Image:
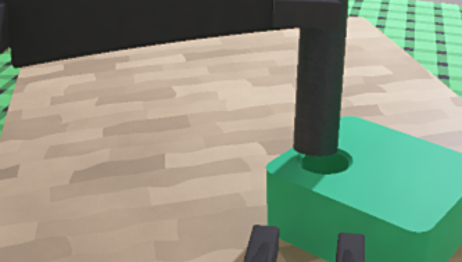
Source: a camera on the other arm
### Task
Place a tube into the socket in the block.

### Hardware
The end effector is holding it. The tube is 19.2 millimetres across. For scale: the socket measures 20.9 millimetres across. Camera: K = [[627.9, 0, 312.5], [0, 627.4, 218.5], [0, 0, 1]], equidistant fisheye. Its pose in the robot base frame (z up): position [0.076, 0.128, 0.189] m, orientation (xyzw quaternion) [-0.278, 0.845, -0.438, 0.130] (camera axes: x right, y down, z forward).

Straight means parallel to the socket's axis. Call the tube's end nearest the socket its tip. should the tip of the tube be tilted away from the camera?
yes
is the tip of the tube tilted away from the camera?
no
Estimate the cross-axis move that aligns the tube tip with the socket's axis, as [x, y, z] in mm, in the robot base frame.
[-4.0, -1.7, 0.0]
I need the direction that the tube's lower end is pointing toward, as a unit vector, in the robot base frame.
[-0.07, 0.16, -0.98]
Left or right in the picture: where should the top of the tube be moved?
Left
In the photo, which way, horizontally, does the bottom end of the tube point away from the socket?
Left
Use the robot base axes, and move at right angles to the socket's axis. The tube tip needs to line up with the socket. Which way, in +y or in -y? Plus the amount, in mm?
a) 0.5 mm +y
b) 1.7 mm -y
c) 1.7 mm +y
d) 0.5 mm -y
b
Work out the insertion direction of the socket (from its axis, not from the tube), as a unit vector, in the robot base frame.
[0.00, 0.00, -1.00]
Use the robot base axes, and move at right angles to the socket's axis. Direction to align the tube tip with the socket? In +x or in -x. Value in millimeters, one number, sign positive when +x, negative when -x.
-4.0
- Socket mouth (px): (325, 159)
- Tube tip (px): (315, 148)
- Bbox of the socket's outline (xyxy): [300, 147, 349, 172]
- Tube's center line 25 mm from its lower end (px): (319, 91)
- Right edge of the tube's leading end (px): (337, 150)
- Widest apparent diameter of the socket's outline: 48 px
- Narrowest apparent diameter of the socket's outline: 24 px
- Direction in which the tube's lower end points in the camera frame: [-0.06, 0.90, 0.43]
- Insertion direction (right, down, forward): [-0.02, 0.81, 0.58]
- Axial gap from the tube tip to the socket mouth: 4.8 mm
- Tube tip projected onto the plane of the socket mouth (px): (315, 158)
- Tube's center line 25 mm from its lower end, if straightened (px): (317, 95)
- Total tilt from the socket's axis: 10.3 deg
